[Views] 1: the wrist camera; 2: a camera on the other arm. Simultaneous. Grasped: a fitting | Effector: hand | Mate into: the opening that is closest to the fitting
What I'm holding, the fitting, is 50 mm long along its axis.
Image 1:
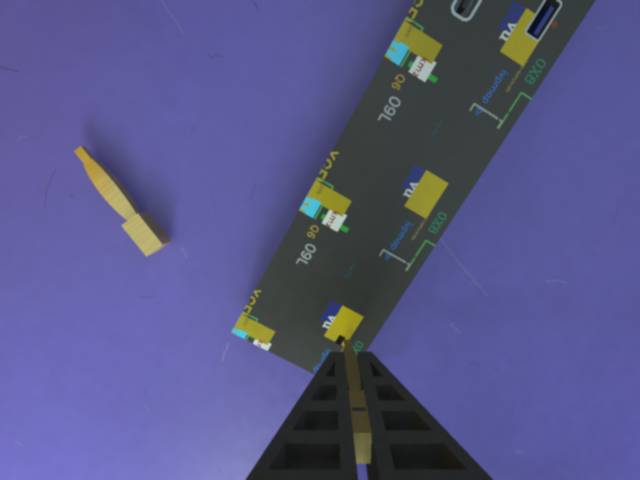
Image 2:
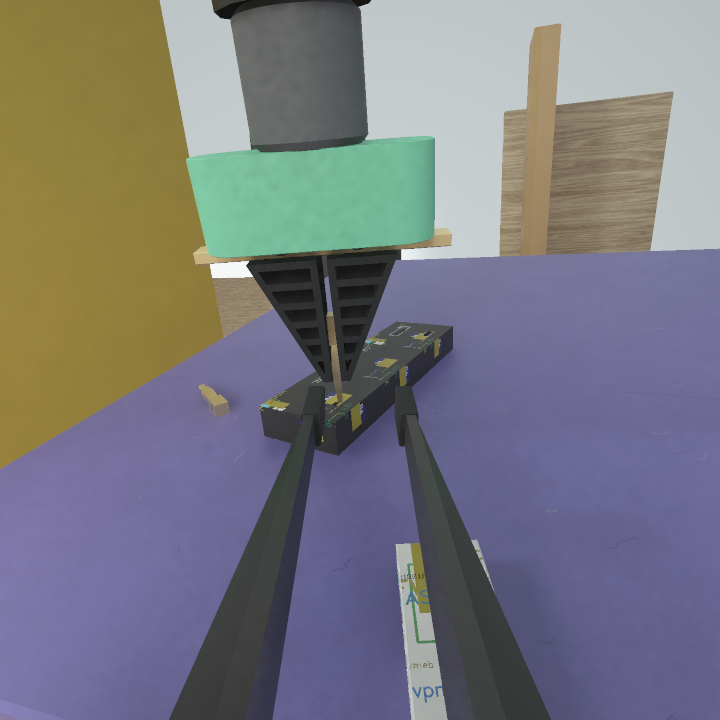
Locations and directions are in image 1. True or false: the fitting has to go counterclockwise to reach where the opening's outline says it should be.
False.

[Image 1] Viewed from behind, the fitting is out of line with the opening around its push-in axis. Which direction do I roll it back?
Clockwise

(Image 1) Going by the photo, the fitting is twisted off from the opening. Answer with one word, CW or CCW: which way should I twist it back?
CW

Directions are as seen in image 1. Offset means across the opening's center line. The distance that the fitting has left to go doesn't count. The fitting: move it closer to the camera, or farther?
Closer

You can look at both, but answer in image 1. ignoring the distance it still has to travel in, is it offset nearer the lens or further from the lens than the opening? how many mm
further from the lens, 1.0 mm

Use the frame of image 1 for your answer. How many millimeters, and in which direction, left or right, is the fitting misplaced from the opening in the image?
2.6 mm, right

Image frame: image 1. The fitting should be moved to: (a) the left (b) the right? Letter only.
a

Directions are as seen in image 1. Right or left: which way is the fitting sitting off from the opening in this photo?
right
